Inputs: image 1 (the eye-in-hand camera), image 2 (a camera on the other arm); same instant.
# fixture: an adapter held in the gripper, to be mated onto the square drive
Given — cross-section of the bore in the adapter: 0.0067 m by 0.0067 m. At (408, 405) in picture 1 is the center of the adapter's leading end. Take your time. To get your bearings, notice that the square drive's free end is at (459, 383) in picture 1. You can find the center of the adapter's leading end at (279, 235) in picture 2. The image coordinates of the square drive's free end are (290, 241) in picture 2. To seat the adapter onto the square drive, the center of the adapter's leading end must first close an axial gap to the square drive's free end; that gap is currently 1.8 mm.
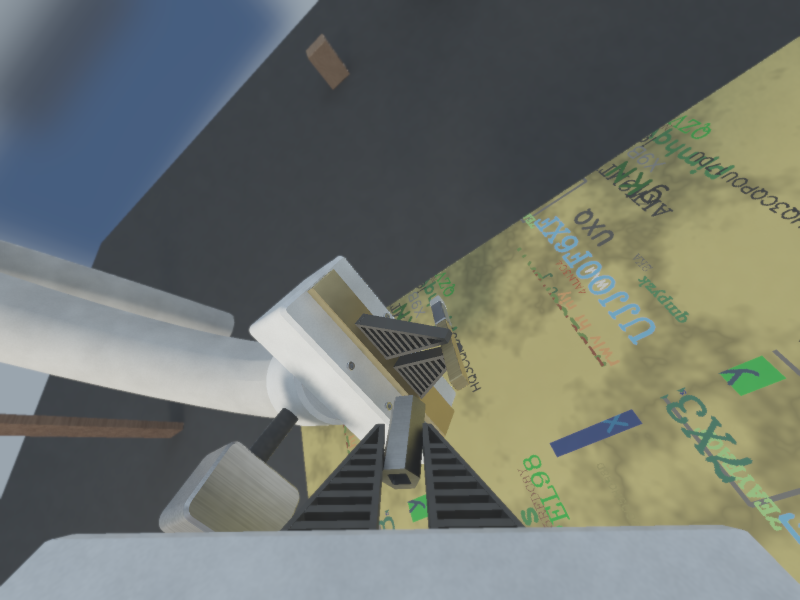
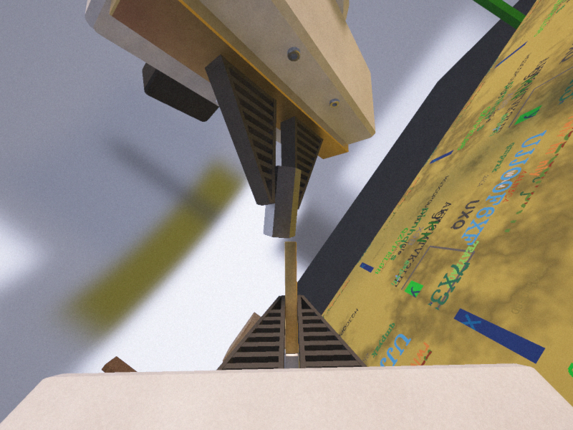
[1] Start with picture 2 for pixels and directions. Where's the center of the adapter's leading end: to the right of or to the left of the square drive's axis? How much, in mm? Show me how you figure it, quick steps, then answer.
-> Leading end at (279, 235), square drive at (290, 241)
Gap along the axis ≈ 1.8 mm
Pushed straight on, it lands at (279, 239)
Its miss has a component of 11.1 px to the left
Scale that way ≈ 2.01 px/mm
Offset = 11.1 / 2.01 = 5.5 mm
=> left, 5.5 mm
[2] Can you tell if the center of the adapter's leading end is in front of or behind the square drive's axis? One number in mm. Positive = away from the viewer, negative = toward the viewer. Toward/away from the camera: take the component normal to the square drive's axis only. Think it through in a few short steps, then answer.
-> Picture 2: leading end at (279, 235), square drive at (290, 241)
Picture 1: leading end at (408, 405), square drive at (459, 383)
Let g be the gap along the axis, d the offset away from picture 2's camera, and s the offset to the right in picture 2
s ≈ -5.5 mm
In picture 2 it looks 2.8 mm out along the axis: 1.0 g - 0.04 d = 2.8
In picture 1 it looks -22.8 mm across the axis (right is positive): 0.93 d + 0.36 s = -22.8
Solving: g = 1.9 mm, d = -22.4 mm
=> -22.4
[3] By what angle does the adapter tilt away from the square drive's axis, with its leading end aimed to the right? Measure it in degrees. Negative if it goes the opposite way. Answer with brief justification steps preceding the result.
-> Leading end at (279, 235)
20 mm back along its center line: (283, 190)
If it were straight, that would be at (279, 192)
The difference has a component of 4.3 px to the right
At about 2.21 px/mm, that's 4.3 / 2.21 = 1.9 mm
Its rear end leans asin(1.9 / 20) = 5° that way, so its leading end points to the left
=> -5
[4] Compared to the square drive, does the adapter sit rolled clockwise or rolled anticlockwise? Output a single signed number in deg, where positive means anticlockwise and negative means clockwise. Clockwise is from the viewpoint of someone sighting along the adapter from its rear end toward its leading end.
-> -21
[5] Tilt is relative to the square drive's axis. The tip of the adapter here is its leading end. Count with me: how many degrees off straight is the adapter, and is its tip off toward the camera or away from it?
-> 13 degrees, away from the camera.
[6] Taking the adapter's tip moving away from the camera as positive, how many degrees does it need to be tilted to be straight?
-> -13°
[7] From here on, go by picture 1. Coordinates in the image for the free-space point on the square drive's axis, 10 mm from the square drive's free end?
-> (464, 399)
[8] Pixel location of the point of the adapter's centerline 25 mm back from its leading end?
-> (401, 464)
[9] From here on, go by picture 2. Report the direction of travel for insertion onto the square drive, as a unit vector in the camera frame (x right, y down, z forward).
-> [0.01, 0.99, -0.17]
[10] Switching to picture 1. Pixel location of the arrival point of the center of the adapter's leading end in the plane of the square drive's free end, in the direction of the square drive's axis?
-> (408, 402)
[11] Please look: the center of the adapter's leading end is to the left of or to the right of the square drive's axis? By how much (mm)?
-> left, 22.2 mm
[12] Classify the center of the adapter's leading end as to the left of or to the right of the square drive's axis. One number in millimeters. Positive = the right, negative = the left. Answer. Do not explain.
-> -22.2
